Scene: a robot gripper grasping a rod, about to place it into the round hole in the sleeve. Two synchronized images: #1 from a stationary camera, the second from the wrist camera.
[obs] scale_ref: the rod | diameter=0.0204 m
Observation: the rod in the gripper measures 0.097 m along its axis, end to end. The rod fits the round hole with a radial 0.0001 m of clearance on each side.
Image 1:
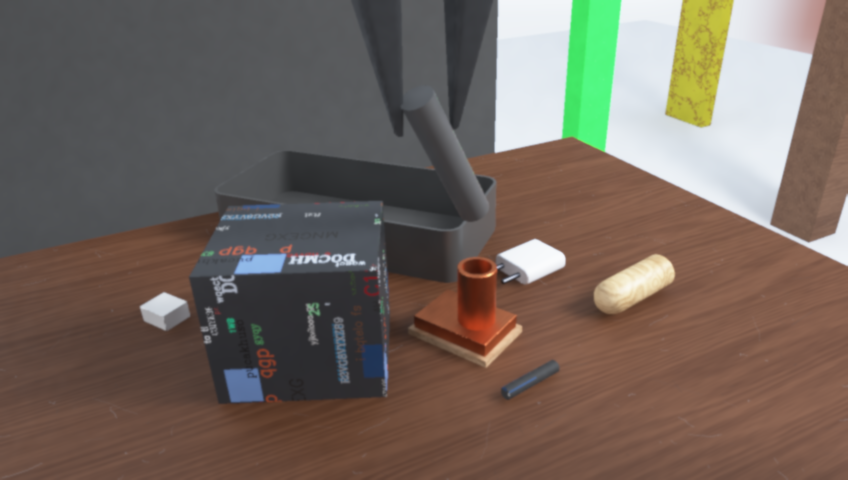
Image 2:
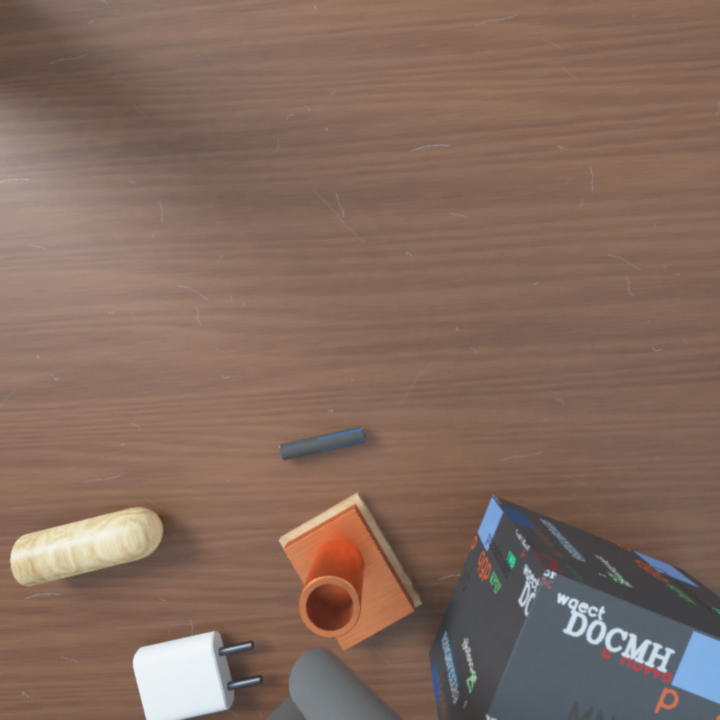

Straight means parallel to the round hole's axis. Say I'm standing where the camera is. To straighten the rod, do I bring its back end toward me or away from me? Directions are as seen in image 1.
Away
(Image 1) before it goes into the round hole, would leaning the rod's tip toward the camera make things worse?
no
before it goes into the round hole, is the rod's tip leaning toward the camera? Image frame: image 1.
no
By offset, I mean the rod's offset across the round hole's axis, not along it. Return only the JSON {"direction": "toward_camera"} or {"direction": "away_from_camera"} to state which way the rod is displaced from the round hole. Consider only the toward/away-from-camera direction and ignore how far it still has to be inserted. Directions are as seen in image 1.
{"direction": "away_from_camera"}
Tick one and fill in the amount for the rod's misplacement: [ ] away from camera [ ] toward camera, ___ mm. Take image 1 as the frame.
Away from camera, 5 mm
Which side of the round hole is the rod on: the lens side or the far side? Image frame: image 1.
the far side
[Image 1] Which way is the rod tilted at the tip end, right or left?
Right
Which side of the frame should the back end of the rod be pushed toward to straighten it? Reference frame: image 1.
Right
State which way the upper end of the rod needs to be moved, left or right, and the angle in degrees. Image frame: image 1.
Right, 19.5 degrees
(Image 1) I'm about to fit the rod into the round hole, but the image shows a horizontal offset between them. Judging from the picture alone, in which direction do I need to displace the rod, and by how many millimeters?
Right, 2 mm.
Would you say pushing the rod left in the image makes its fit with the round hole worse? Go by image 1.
Yes
